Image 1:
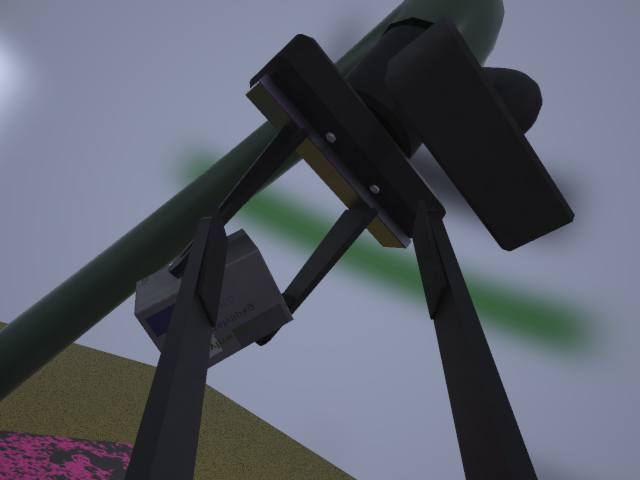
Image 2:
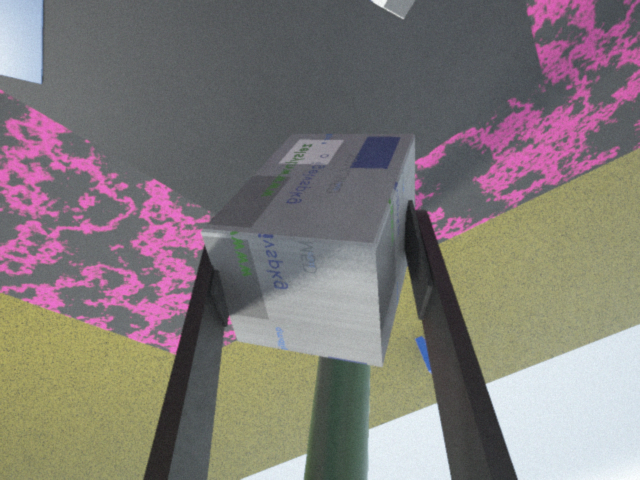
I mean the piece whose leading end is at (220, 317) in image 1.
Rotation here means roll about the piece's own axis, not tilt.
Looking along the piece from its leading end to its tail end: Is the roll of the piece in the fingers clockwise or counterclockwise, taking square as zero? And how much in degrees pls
Clockwise, 19 degrees
